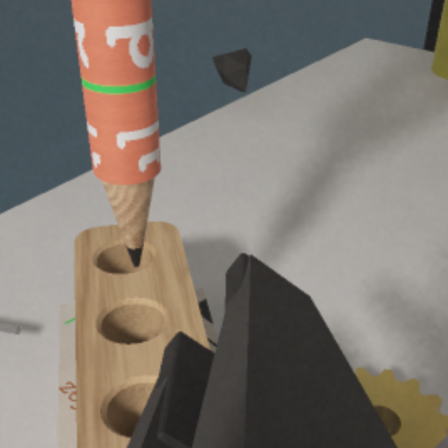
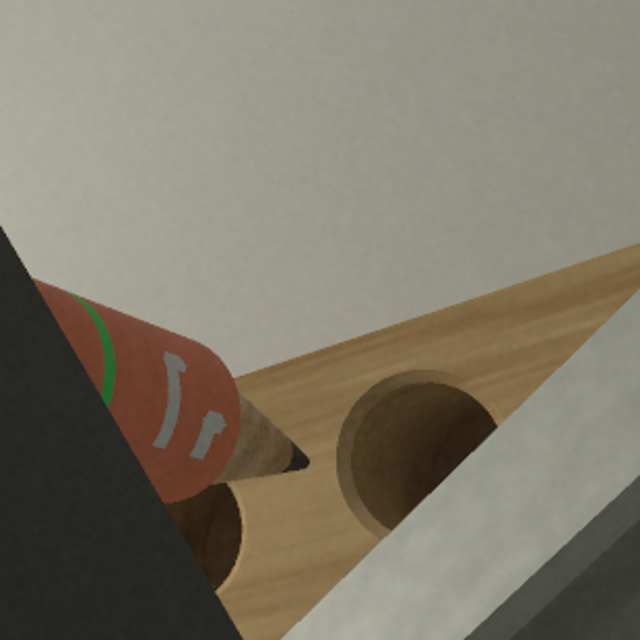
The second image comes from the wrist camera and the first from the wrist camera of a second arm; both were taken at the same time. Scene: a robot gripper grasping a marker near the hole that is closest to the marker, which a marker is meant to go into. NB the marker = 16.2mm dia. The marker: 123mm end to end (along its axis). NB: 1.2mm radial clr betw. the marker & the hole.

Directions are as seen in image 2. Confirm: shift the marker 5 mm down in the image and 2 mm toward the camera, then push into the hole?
No. That move goes the wrong way. Shift the marker 5 mm up in the image and 2 mm toward the camera. Then slide it straight in.
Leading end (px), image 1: (136, 265)
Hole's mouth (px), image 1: (132, 319)
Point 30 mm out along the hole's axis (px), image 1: (123, 234)
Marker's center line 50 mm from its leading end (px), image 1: (119, 84)
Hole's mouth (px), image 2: (421, 458)
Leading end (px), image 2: (302, 462)
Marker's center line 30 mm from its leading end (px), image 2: (159, 416)
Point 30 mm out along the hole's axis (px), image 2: (303, 415)
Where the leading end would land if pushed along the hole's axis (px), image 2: (390, 490)
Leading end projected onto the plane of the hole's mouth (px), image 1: (142, 328)
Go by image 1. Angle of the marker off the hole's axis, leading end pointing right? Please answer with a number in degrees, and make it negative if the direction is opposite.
0
